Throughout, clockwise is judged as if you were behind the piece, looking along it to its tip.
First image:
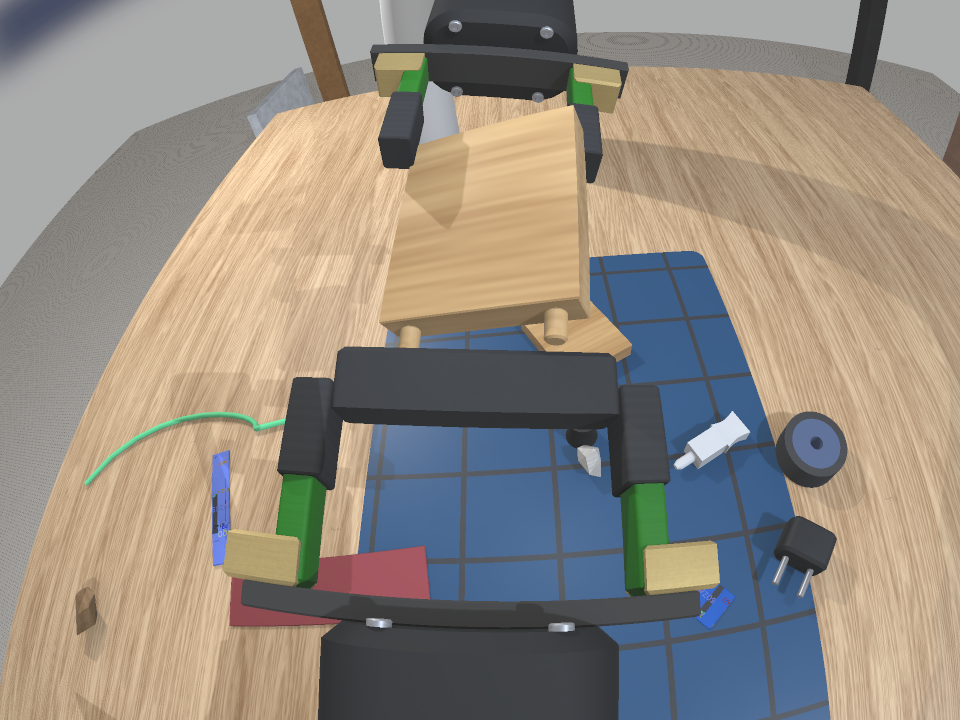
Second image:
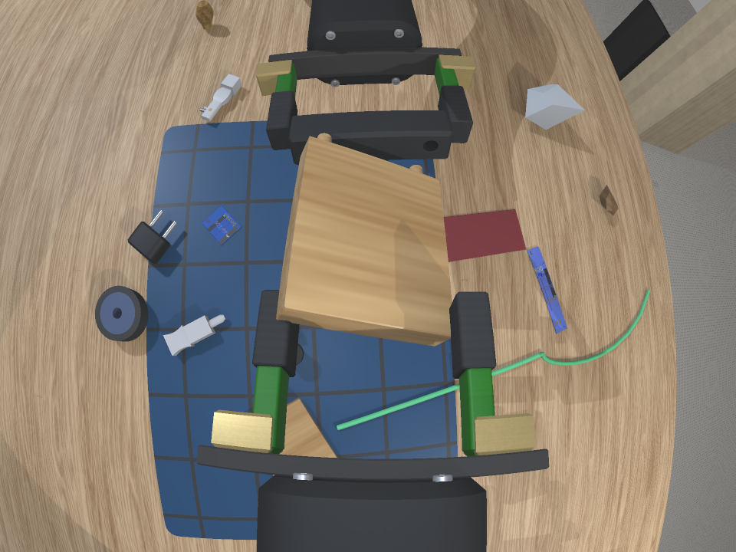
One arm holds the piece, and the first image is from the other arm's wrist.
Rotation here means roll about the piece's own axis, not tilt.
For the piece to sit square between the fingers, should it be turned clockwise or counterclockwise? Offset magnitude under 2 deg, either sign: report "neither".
Counterclockwise
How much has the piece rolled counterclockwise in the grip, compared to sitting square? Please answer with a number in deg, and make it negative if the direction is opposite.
-25
